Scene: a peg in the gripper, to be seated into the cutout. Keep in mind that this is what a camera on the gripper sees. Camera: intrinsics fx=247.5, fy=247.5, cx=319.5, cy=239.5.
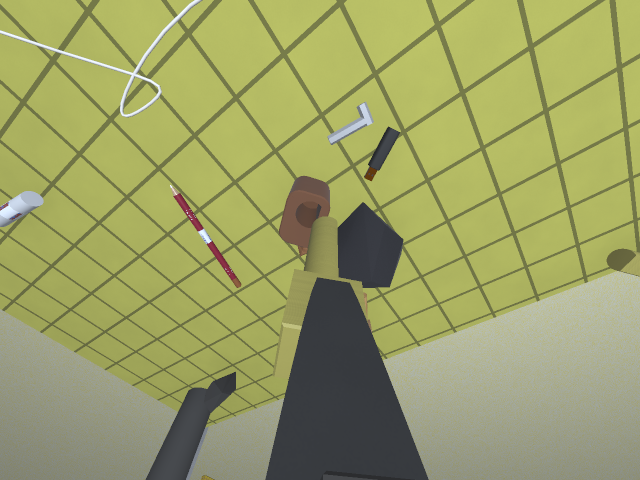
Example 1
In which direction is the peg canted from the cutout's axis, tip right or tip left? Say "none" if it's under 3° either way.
none
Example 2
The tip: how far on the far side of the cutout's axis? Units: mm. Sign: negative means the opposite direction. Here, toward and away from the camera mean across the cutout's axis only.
4.0
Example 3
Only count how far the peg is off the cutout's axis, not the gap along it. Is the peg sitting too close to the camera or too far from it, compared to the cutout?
Too far
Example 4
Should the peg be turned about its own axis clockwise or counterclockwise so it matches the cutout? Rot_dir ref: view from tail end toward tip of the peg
Clockwise
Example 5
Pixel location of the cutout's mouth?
(310, 215)
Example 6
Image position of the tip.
(326, 229)
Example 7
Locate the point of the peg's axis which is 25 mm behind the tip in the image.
(325, 245)
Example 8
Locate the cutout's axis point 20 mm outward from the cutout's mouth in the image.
(308, 224)
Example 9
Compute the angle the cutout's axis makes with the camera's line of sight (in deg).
24
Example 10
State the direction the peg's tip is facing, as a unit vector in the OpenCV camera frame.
[0.05, -0.49, 0.87]
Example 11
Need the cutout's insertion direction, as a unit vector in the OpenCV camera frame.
[0.03, -0.49, 0.87]
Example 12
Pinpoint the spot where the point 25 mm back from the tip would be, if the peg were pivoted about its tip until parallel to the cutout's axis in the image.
(325, 245)
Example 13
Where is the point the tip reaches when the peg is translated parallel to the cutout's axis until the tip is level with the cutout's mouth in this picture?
(326, 220)
